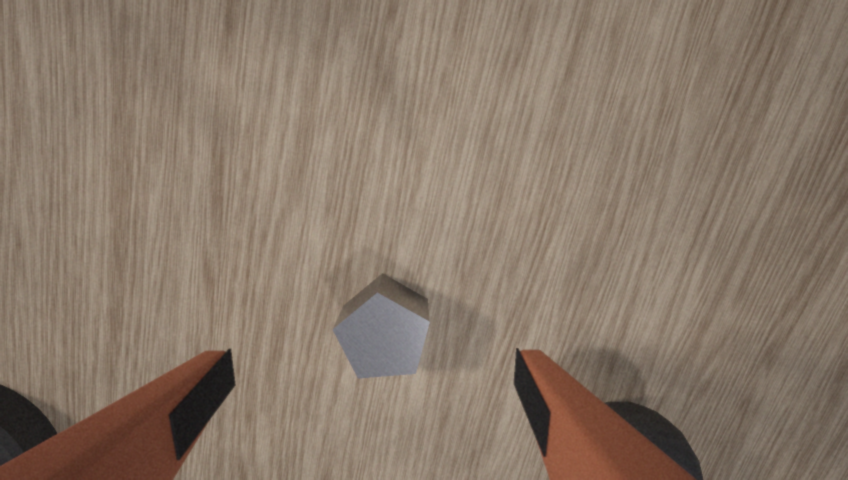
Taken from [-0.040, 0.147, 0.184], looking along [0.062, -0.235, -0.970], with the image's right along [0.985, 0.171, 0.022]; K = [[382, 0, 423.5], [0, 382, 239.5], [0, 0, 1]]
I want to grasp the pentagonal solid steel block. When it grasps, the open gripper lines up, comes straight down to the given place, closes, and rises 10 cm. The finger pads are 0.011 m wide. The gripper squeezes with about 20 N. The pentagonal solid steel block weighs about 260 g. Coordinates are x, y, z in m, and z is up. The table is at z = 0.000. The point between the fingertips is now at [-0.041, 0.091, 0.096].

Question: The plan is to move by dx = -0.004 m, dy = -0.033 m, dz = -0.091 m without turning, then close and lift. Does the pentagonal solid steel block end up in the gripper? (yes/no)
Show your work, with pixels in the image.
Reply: Open fingertips: [304, 321] and [447, 321]
Their height above the table: 0.006 m
Way in: clear.
The fingers overlap it by 0.021 m from their tips.
Width at the pads: 0.041 m
Once gripped, the pads press on it about 15° from head-on.
Weight: about 260 g
Center of mass: [384, 326], 0.002 m horizontally from the middle of where it's gripped
The pads can hold that.
Answer: yes
